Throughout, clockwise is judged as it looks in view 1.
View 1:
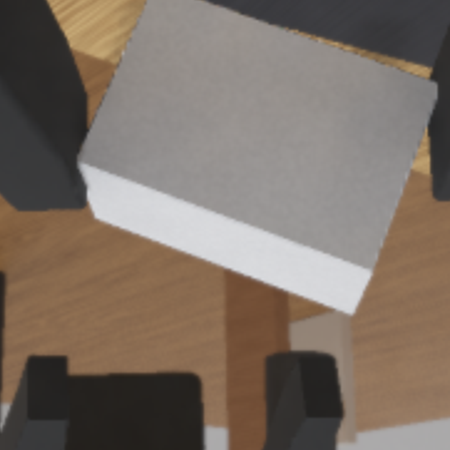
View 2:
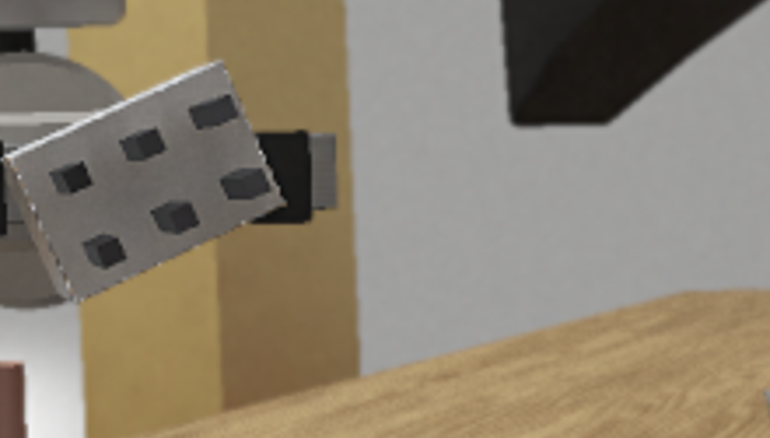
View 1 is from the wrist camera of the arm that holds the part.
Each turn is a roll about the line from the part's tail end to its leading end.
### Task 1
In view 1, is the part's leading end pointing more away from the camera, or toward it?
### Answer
Away

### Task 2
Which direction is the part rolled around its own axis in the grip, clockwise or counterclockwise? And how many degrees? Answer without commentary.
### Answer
Clockwise, 23°
